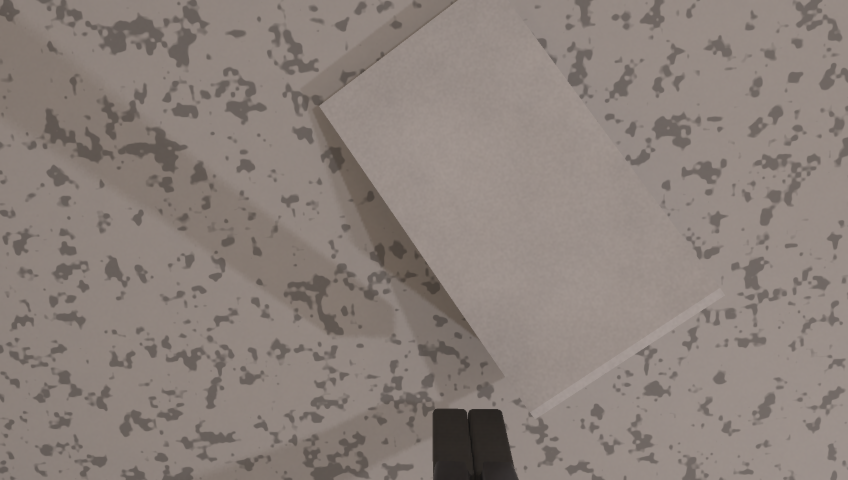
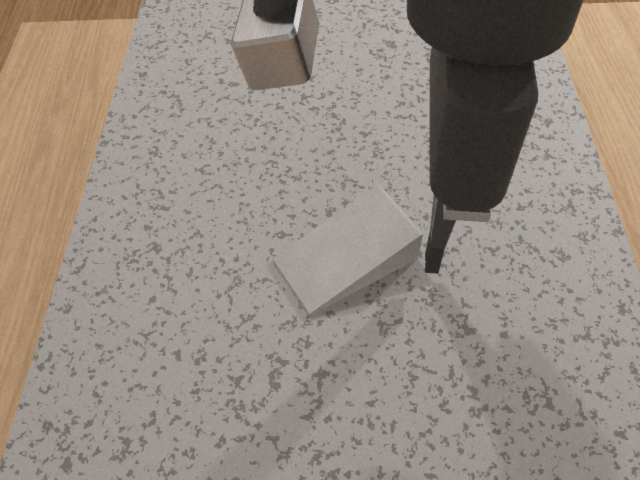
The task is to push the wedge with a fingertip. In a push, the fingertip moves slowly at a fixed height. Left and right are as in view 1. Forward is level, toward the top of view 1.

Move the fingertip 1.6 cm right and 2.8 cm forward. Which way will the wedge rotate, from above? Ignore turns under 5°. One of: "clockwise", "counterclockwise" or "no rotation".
counterclockwise

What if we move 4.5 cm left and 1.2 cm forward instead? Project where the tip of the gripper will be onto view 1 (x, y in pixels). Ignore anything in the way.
(270, 375)

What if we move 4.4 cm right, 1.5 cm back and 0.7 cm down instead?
(645, 466)
